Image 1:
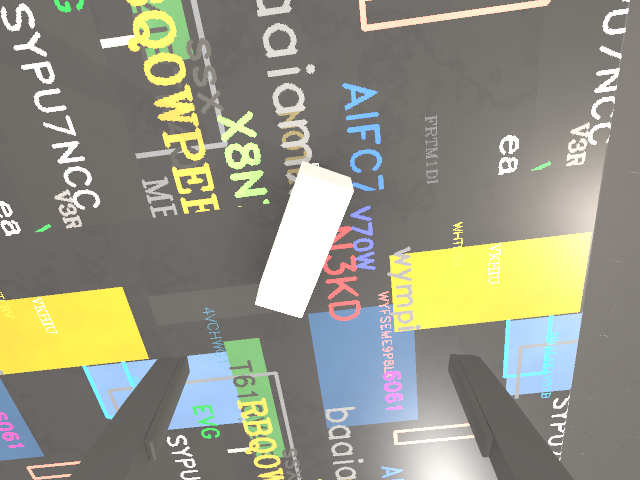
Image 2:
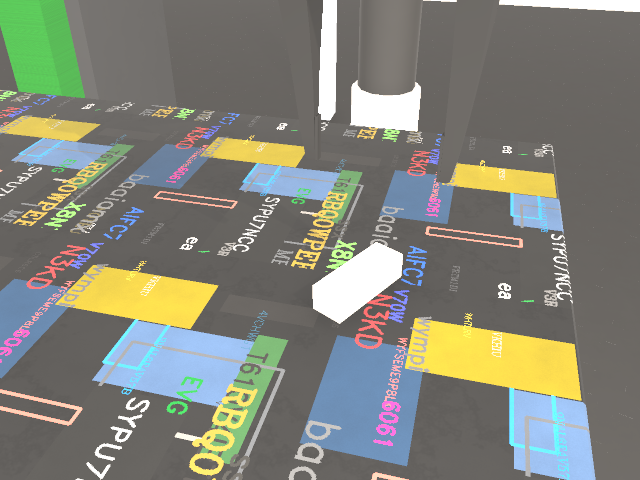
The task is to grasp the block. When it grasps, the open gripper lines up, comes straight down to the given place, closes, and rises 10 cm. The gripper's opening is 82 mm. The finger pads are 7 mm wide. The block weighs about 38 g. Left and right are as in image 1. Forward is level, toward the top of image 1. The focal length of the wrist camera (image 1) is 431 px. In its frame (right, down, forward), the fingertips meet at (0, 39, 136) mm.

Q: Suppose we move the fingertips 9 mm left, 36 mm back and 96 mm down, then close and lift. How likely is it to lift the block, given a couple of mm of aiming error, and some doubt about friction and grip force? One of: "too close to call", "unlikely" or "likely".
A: too close to call
